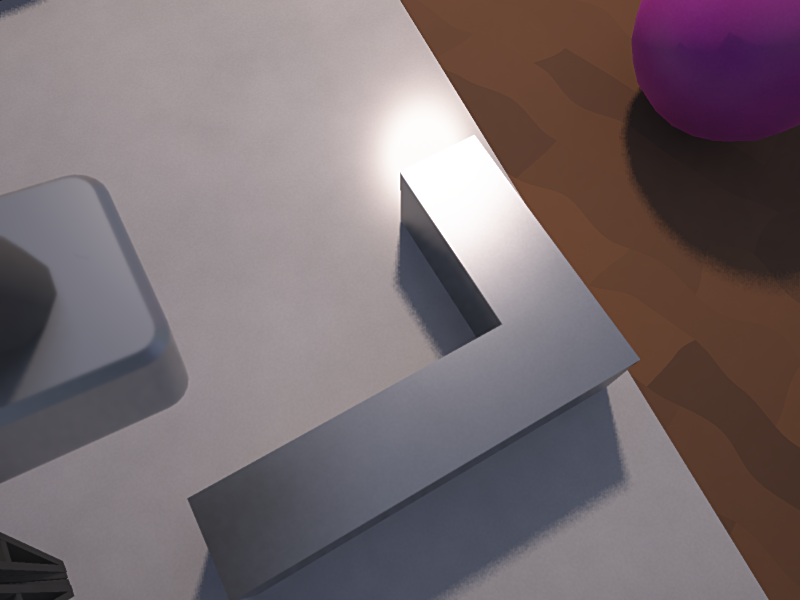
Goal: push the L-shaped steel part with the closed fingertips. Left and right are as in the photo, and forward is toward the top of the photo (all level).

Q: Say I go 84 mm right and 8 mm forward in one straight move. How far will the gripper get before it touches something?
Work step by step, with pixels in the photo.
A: Path of the gripper's tip: [53, 586] to [365, 553]
Height above the table: 9 mm to 9 mm
After 43 mm, a finger hits the L-shaped steel part at [200, 526].
Answer: About 43 mm
